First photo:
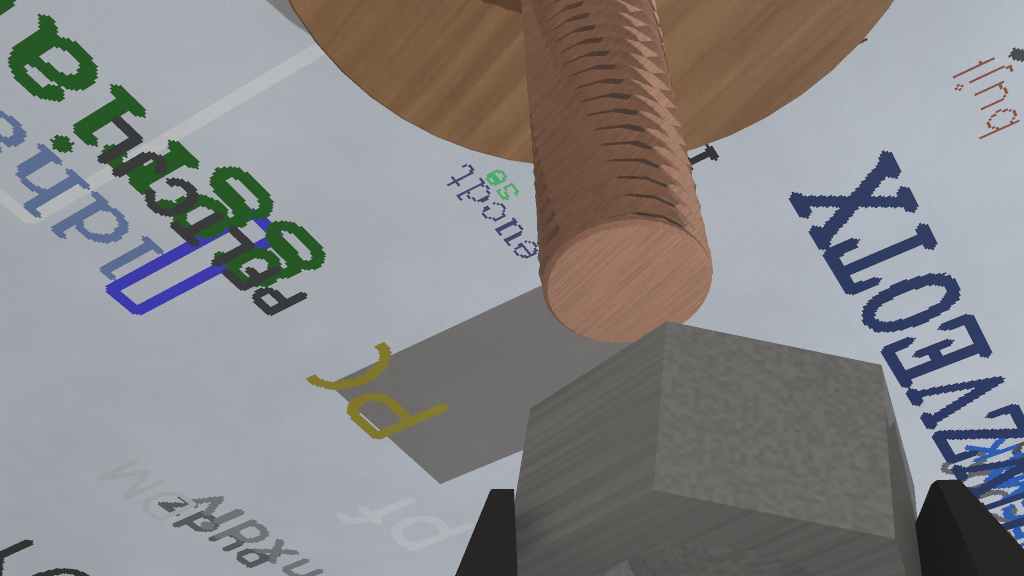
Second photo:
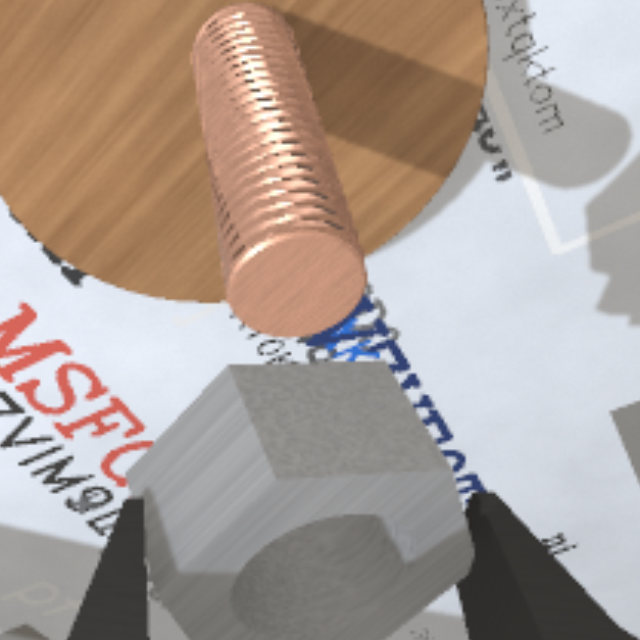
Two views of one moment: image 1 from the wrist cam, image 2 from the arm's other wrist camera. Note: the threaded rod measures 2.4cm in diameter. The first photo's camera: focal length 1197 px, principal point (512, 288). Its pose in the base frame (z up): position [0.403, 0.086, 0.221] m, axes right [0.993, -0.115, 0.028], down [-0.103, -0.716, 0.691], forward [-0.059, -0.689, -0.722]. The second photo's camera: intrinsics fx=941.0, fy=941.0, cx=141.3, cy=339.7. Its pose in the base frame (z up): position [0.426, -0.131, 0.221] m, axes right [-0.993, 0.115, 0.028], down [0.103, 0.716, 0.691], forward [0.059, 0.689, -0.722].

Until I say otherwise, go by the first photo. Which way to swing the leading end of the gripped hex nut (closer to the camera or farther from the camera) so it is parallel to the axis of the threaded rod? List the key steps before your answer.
If it were straight, the gripped hex nut would be seen about 52° from end-on
It's seen about 55° from end-on
Its rear end leans 55 - 52 = 3° farther from the camera, so its leading end points closer to the camera
=> Farther

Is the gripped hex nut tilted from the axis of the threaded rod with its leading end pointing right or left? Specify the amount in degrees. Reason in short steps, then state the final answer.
Leading end at (722, 445)
10 mm back along its center line: (720, 521)
If it were straight, that would be at (737, 518)
The difference has a component of 17.2 px left
At about 9.41 px/mm, that's 17.2 / 9.41 = 1.8 mm
Its rear end leans asin(1.8 / 10) = 10° that way, so its leading end points right
=> 10° right

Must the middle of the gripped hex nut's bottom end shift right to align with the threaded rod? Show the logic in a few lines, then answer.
Leading end at (722, 445), threaded rod at (627, 287)
Gap along the axis ≈ 31.8 mm
Pushed straight on, it lands at (685, 256)
Its miss has a component of 62.1 px right
Scale that way ≈ 7.52 px/mm
Offset = 62.1 / 7.52 = 8.3 mm
=> No

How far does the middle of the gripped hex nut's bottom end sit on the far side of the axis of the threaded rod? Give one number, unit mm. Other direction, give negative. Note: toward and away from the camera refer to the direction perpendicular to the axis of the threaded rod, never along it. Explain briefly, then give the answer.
The first photo: leading end at (722, 445), threaded rod at (627, 287)
The second photo: leading end at (275, 463), threaded rod at (297, 289)
Let g be the gap along the axis, d the offset away from the first photo's camera, and s the offset to the right in the first photo
s ≈ 8.2 mm
In the first photo it looks 19.2 mm out along the axis: 0.7 g + 0.72 d - 0.03 s = 19.2
In the second photo it looks 23.7 mm out along the axis: 0.67 g - 0.74 d - 0.06 s = 23.7
Solving: g = 31.8 mm, d = -3.9 mm
=> -3.9
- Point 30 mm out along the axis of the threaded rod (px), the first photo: (652, 463)
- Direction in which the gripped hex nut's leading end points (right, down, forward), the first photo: [0.14, -0.73, 0.66]
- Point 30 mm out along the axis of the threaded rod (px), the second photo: (328, 428)
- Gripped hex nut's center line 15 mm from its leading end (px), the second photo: (310, 546)
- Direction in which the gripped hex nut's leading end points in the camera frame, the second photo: [-0.20, -0.62, 0.76]
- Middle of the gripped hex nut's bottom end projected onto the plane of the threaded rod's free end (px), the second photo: (250, 315)
